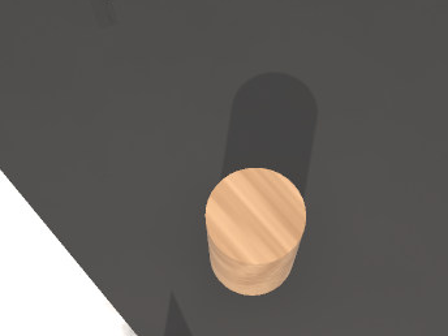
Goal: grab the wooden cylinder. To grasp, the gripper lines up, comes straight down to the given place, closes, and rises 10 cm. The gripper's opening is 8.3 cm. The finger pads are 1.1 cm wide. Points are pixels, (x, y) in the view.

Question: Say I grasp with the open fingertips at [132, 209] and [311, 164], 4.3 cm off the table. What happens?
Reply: It slips out as the fingers close.
